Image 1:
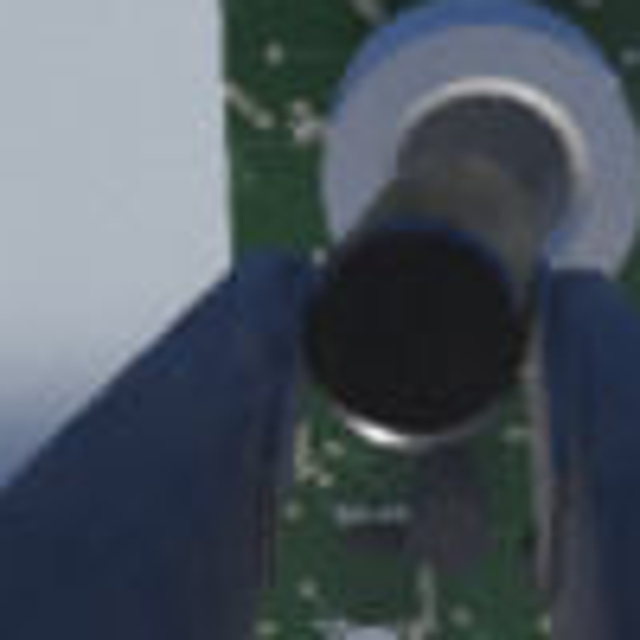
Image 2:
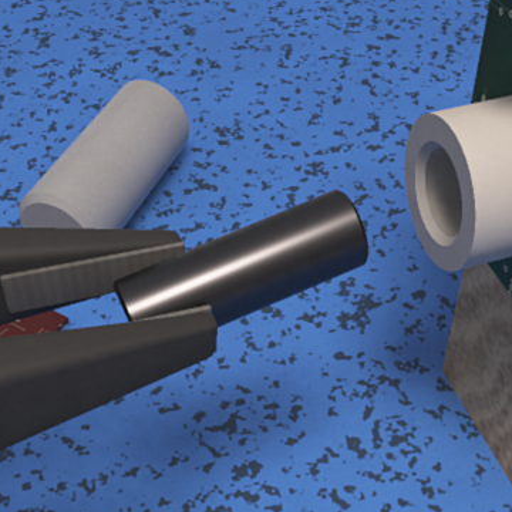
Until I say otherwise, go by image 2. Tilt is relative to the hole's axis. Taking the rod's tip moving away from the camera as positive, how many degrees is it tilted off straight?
-2°
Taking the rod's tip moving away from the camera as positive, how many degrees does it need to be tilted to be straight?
2°
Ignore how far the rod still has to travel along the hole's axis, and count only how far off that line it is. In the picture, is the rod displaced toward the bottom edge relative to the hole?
Yes
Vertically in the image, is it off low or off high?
Low
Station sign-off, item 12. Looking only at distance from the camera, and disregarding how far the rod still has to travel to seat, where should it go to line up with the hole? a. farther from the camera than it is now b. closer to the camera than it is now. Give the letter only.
a
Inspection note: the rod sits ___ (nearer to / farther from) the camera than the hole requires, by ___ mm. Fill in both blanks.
Nearer to, 2 mm
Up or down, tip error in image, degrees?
Up 9°
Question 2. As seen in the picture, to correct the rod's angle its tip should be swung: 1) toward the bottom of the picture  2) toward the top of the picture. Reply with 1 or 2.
1
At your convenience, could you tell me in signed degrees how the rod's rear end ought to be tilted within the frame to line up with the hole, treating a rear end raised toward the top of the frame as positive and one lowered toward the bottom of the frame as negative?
+9°
